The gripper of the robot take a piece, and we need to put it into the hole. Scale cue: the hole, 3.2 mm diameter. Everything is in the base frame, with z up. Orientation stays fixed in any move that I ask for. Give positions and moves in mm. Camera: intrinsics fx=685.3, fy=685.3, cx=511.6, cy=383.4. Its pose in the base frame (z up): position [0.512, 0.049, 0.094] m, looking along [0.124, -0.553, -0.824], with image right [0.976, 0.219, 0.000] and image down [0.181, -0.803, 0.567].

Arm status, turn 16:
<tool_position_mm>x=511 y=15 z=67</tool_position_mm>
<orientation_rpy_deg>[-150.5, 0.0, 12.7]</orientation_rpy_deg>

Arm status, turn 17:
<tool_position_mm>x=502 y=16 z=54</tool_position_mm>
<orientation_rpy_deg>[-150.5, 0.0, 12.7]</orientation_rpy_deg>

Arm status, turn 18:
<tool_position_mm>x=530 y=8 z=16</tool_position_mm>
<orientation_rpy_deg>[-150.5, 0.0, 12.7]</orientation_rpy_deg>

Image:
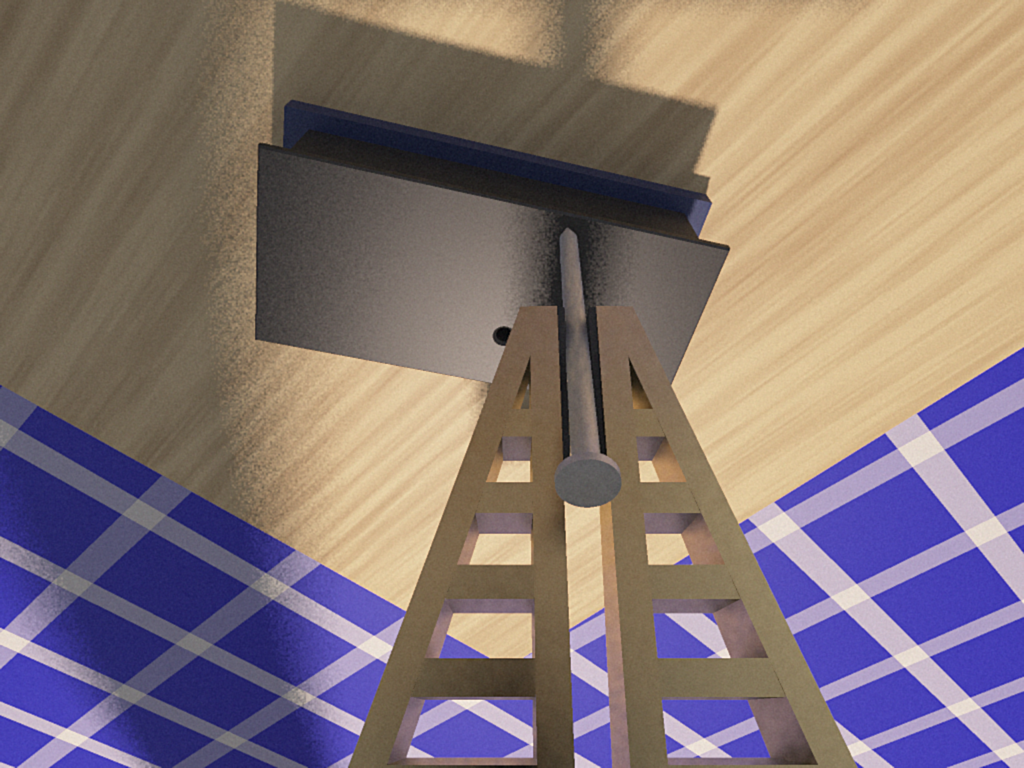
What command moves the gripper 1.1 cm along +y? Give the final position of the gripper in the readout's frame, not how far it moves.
x=530 y=19 z=16
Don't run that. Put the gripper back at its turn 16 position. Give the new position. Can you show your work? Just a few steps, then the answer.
Now at x=530 y=8 z=16
Move by x=-19 y=7 z=51
x: 530 - 19 = 511
y: 8 + 7 = 15
z: 16 + 51 = 67
Answer: x=511 y=15 z=67
